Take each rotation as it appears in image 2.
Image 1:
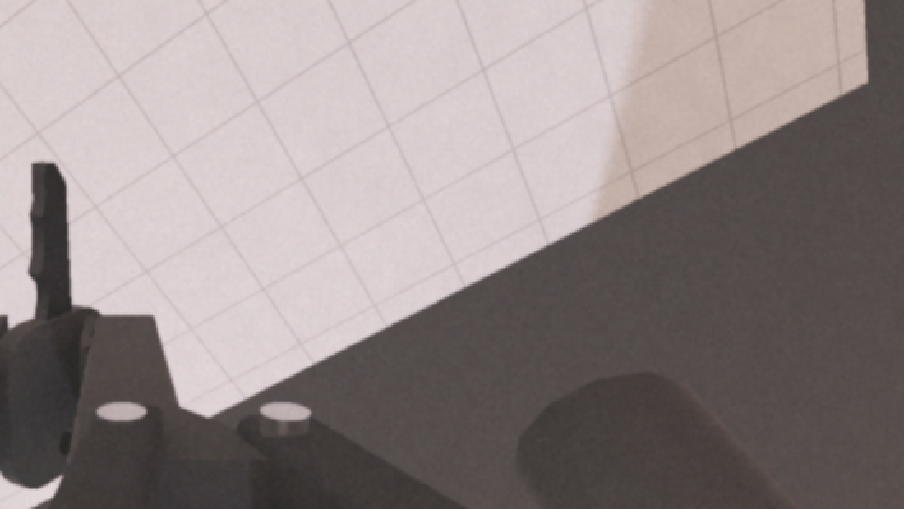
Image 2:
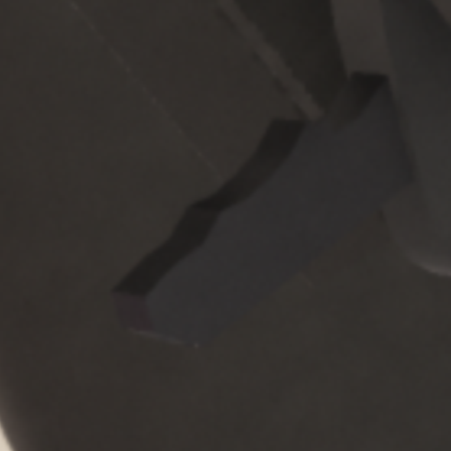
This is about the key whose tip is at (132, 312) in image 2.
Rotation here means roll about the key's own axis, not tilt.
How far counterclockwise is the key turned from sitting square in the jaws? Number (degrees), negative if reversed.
-32
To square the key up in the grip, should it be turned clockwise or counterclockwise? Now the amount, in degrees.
Counterclockwise, 32°
